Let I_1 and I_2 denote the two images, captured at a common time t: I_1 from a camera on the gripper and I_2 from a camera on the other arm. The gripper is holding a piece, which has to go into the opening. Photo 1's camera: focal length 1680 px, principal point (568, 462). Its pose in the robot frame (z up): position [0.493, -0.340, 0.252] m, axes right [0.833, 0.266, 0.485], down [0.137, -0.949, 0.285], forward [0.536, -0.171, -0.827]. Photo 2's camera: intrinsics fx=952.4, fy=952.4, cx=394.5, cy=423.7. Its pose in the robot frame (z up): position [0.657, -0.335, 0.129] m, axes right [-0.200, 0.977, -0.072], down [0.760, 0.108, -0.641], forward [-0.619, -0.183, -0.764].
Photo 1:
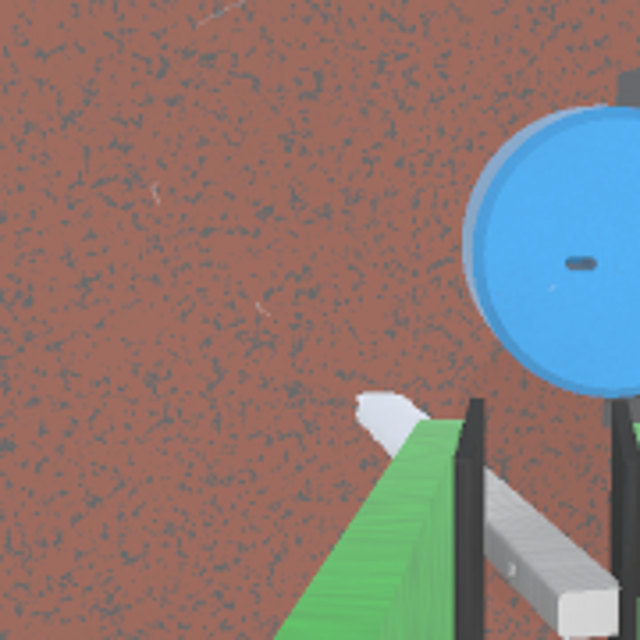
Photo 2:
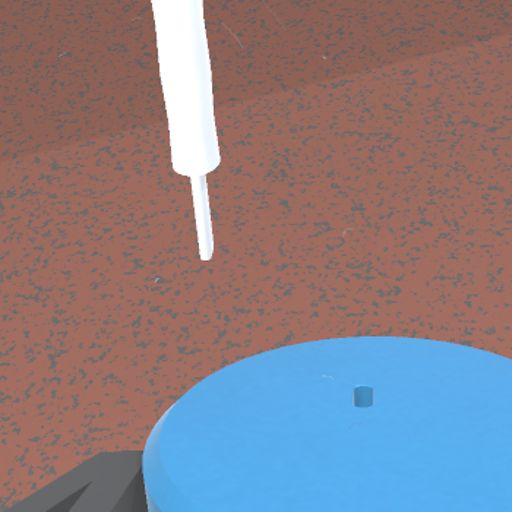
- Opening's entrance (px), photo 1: (581, 263)
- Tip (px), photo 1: (370, 397)
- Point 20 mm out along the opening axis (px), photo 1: (608, 281)
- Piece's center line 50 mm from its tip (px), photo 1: (463, 487)
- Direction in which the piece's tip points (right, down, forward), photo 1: [-0.29, -0.21, 0.93]
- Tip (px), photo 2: (207, 252)
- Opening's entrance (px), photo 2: (363, 395)
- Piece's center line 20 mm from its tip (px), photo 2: (184, 62)
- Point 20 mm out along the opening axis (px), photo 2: (360, 159)
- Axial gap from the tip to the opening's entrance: 3.5 mm
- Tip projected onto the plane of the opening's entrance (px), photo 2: (210, 284)
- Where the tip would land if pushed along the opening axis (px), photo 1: (369, 392)

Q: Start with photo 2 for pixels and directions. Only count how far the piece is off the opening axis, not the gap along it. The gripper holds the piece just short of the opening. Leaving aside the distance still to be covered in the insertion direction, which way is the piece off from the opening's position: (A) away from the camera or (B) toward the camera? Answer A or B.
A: A

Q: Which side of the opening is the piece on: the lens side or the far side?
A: the far side

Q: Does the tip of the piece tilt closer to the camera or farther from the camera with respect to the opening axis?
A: Farther

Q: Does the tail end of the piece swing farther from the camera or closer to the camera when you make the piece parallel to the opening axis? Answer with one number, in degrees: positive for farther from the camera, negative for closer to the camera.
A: 8.3

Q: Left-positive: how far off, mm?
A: 13.9 mm

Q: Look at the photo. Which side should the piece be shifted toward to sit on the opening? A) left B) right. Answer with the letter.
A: B
